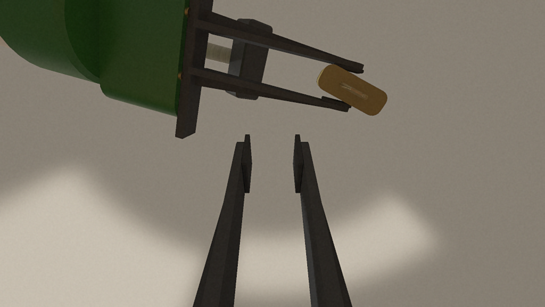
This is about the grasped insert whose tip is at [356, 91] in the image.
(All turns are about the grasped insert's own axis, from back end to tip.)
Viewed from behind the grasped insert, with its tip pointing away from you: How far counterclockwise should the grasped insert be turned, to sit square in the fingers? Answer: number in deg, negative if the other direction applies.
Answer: -14
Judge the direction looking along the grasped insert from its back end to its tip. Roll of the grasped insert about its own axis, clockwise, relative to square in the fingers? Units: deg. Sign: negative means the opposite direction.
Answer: -14
